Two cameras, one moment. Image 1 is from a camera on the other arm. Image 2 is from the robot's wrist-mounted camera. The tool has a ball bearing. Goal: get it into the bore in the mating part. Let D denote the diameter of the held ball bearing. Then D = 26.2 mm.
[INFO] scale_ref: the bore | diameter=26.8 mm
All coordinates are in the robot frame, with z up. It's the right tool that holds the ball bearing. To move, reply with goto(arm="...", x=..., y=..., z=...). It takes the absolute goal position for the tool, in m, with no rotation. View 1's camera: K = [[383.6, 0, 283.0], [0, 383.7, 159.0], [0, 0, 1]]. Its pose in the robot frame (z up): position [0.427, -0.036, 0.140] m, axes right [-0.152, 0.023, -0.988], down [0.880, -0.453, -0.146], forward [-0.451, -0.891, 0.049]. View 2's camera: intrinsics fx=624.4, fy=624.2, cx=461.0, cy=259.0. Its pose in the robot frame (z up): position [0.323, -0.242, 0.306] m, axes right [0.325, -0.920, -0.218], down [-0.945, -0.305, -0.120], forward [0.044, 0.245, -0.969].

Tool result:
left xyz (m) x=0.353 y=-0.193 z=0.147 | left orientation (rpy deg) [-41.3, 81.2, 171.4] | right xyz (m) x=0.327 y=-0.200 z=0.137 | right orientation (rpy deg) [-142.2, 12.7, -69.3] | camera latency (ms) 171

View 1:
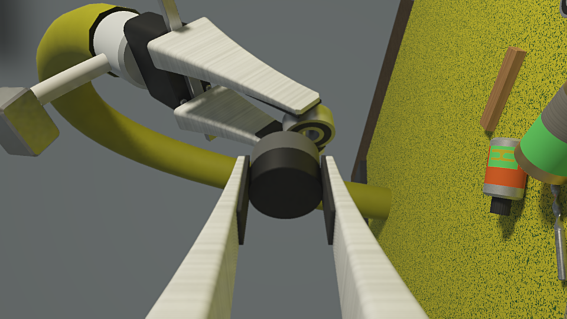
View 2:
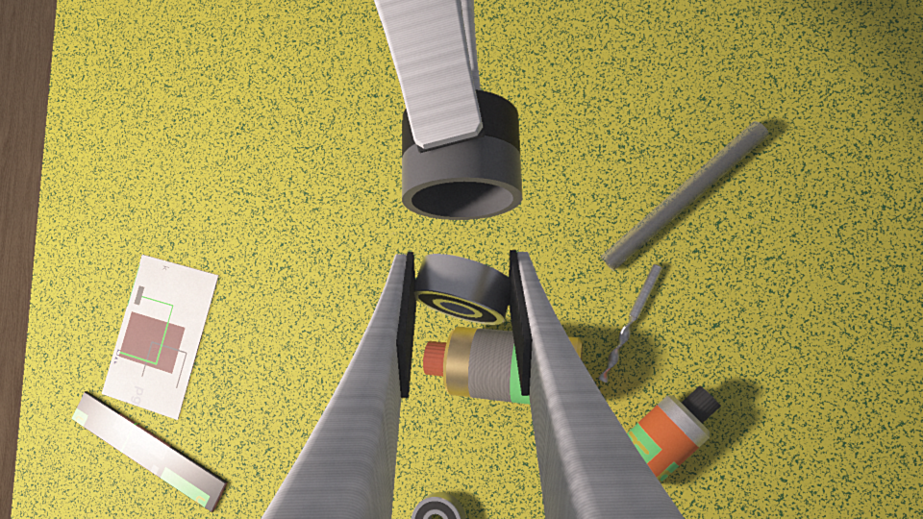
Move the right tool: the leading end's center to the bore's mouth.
goto(arm="right", x=0.344, y=-0.194, z=0.147)

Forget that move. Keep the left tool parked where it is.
goto(arm="left", x=0.353, y=-0.193, z=0.147)
